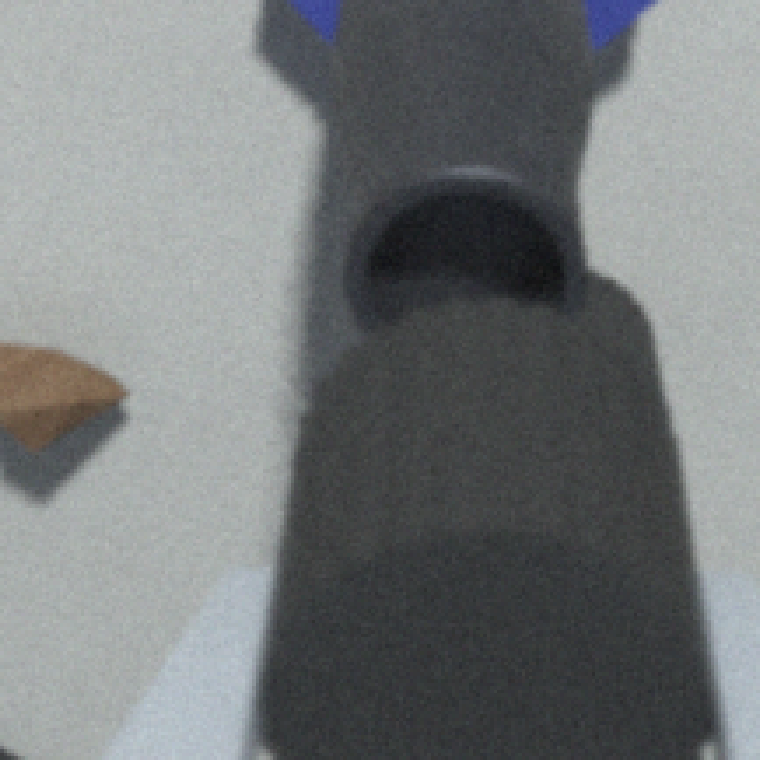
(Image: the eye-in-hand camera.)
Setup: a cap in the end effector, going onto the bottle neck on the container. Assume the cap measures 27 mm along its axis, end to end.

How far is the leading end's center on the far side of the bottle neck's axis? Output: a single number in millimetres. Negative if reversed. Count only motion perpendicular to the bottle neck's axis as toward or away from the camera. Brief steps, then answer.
Leading end at [487, 466], bottle neck at [466, 280]
Gap along the axis ≈ 38.3 mm
Pushed straight on, it lands at [479, 231]
Its miss has a component of 48.9 px towards the camera
Scale that way ≈ 9.74 px/mm
Offset = 48.9 / 9.74 = 5.0 mm
=> -5.0
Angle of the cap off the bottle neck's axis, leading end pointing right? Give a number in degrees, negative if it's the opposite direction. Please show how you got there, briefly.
Leading end at [487, 466]
20 mm back along its center line: [486, 640]
If it were straight, that would be at [492, 637]
The difference has a component of 6.3 px left
At about 15.46 px/mm, that's 6.3 / 15.46 = 0.4 mm
Its rear end leans asin(0.4 / 20) = 1° that way, so its leading end points right
=> +1
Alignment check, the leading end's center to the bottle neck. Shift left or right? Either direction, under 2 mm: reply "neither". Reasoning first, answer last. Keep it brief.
Leading end at [487, 466], bottle neck at [466, 280]
Gap along the axis ≈ 38.3 mm
Pushed straight on, it lands at [479, 231]
Its miss has a component of 14.7 px right
Scale that way ≈ 10.97 px/mm
Offset = 14.7 / 10.97 = 1.3 mm
=> neither
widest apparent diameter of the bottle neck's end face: 235 px
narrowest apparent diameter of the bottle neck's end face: 207 px
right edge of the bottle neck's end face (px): [584, 278]
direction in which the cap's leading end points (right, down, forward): [0.02, -0.45, 0.90]
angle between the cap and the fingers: 0°
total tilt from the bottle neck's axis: 1°
